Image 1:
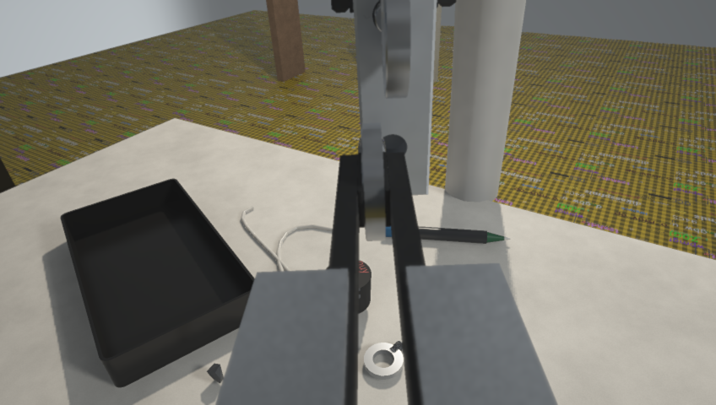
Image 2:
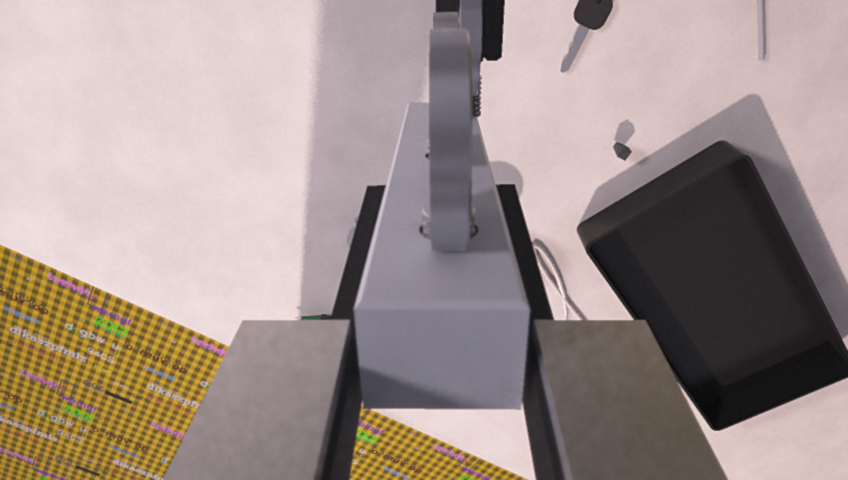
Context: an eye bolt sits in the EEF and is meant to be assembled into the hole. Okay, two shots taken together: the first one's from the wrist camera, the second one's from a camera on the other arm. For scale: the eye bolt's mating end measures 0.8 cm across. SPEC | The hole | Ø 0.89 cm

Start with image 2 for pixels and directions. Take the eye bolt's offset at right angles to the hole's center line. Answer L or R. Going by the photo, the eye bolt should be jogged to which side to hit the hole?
L
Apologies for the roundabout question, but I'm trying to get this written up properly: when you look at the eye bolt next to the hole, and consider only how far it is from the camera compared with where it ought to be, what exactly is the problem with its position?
It's too close to the camera
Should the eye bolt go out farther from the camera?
Yes
